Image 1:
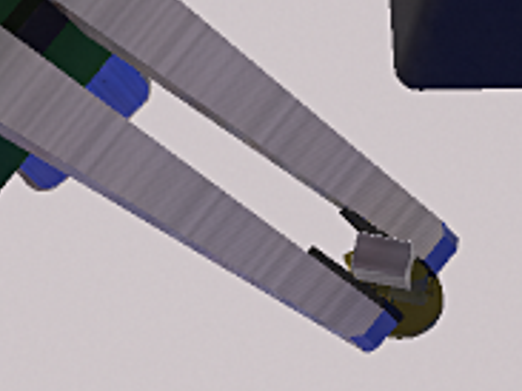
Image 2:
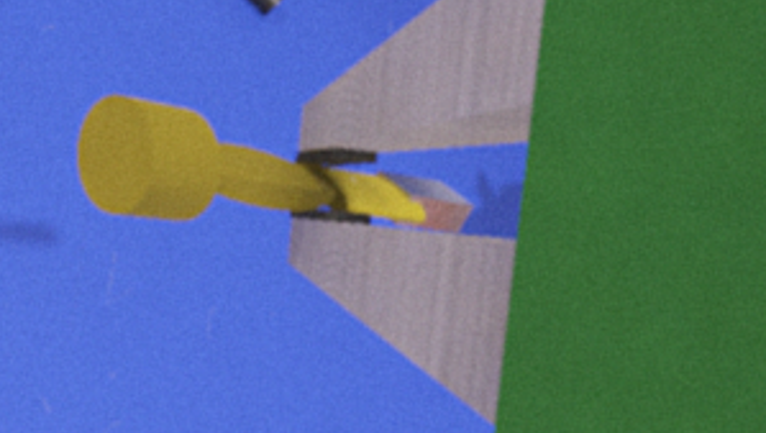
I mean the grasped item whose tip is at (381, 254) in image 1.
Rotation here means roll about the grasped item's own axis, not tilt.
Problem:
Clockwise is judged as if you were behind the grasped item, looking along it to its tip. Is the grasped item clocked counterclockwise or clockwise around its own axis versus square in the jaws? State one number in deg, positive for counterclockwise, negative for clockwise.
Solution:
-27
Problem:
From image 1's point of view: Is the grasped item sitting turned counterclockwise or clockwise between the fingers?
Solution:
counterclockwise
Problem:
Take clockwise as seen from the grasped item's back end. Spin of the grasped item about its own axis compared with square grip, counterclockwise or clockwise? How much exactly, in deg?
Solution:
clockwise, 27°
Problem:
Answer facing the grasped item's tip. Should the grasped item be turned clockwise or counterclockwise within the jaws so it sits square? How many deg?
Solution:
clockwise, 27°
